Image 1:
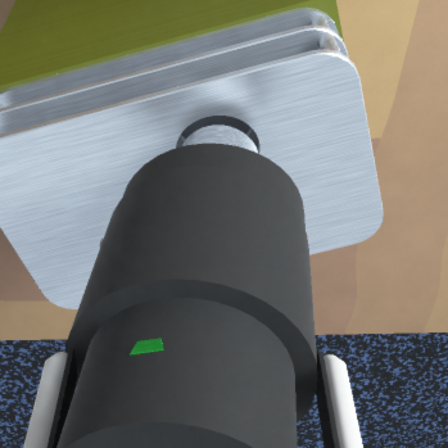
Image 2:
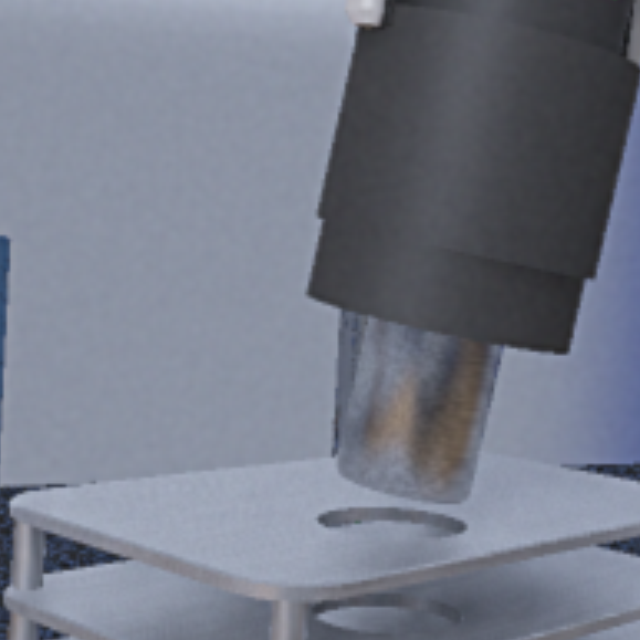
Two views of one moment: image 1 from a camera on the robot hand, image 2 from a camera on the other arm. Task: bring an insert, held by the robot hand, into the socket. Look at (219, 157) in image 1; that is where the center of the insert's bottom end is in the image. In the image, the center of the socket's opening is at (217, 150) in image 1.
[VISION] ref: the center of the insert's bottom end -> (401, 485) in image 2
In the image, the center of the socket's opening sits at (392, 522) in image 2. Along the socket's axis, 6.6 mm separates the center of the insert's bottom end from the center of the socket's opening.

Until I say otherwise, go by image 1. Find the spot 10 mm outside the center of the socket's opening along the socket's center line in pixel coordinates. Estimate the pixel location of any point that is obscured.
(220, 172)

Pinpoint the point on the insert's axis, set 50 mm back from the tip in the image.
(202, 285)

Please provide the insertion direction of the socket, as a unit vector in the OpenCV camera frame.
[-0.07, -0.55, 0.84]

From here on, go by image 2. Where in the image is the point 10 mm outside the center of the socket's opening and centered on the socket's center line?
(395, 461)

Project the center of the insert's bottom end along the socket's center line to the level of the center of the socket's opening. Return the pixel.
(399, 525)

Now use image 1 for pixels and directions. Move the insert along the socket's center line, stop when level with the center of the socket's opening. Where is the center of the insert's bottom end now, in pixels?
(218, 143)

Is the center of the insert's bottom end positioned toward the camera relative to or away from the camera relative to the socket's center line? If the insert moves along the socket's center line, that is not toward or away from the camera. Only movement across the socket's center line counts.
toward

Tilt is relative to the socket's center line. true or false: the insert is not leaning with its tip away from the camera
false

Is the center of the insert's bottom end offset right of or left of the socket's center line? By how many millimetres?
right, 0.3 mm
